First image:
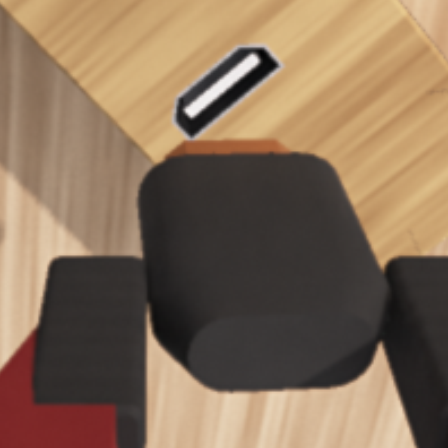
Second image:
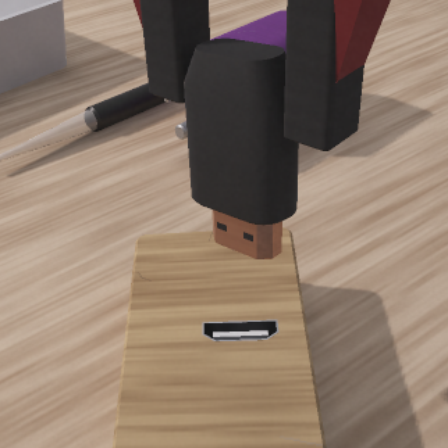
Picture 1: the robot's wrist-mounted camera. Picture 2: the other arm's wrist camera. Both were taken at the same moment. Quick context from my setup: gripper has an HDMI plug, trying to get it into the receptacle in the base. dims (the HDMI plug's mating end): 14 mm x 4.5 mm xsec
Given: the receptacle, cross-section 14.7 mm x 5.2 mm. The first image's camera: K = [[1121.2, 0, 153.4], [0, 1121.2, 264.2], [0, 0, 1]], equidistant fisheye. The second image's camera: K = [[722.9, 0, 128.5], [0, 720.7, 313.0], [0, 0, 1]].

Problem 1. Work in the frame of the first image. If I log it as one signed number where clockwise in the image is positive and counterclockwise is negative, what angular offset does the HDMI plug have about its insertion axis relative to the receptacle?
42°

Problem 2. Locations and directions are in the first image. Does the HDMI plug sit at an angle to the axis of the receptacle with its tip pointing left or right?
Left

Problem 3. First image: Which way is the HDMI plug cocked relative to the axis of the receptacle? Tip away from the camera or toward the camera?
Toward

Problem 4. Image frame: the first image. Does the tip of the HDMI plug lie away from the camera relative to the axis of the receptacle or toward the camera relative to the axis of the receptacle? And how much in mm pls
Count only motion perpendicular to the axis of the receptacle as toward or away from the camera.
Away, 0.9 mm
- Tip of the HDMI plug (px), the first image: (229, 157)
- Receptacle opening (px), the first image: (222, 87)
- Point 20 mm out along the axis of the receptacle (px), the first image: (232, 145)
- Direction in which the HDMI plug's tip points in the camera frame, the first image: [-0.06, -0.51, 0.86]
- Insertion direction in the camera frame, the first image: [0.00, -0.46, 0.89]
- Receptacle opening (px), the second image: (240, 330)
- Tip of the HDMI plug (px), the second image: (243, 246)
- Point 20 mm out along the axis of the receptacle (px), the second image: (238, 252)
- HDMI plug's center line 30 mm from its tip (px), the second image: (239, 87)
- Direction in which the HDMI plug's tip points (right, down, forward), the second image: [0.11, 0.80, 0.59]
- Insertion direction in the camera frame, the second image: [0.12, 0.74, 0.66]
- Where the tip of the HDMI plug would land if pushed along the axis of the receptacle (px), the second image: (244, 329)
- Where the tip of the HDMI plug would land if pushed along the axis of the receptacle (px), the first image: (218, 95)
